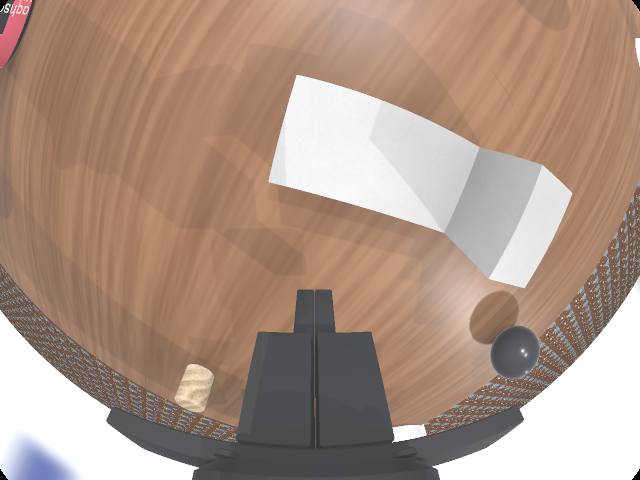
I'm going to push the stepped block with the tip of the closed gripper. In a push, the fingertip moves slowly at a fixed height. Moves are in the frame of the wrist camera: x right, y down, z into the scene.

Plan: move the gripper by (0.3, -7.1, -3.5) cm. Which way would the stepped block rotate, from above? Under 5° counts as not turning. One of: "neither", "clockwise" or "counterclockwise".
clockwise

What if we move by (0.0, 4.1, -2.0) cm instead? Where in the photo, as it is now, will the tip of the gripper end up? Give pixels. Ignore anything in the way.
(314, 400)

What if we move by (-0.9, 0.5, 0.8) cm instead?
(296, 302)
